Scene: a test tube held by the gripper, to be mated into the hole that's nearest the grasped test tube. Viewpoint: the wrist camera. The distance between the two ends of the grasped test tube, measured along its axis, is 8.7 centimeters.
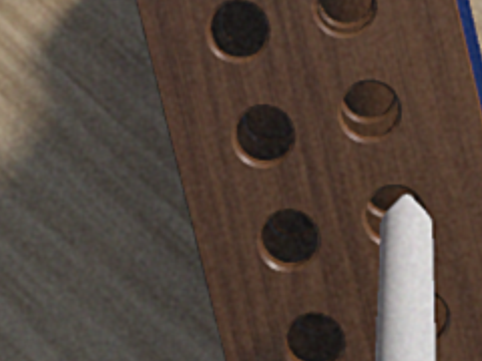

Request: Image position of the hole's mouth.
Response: x=394, y=216
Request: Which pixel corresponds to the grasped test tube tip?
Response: x=406, y=200
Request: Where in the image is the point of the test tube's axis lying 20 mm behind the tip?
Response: x=405, y=276
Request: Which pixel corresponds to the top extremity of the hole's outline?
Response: x=394, y=187
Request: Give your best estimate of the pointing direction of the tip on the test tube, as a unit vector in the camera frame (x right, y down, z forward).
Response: [0.05, -0.43, 0.90]
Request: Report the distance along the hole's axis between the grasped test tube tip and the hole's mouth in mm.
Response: Hard to tell when looking along the axis: roughly 0 to 20 mm. A look from the side would settle it.
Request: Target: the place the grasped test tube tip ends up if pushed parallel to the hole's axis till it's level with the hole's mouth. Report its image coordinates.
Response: x=402, y=180
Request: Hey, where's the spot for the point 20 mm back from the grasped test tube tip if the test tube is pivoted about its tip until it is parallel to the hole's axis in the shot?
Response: x=412, y=230
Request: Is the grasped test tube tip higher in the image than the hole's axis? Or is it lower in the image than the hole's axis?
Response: Higher
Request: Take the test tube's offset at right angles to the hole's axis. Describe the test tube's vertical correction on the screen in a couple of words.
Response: Move it down
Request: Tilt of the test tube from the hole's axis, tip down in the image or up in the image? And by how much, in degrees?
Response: 21° up
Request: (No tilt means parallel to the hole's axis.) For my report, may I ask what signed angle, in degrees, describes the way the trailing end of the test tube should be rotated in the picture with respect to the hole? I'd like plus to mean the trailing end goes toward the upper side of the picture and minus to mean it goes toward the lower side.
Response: +21°
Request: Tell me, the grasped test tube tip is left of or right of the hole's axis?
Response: Right
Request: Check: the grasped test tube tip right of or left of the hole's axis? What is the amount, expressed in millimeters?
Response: 1.5 mm right
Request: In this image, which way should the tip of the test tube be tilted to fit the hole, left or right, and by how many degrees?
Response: Left, 2 degrees
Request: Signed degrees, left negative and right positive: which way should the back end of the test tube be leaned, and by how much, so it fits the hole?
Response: +2°
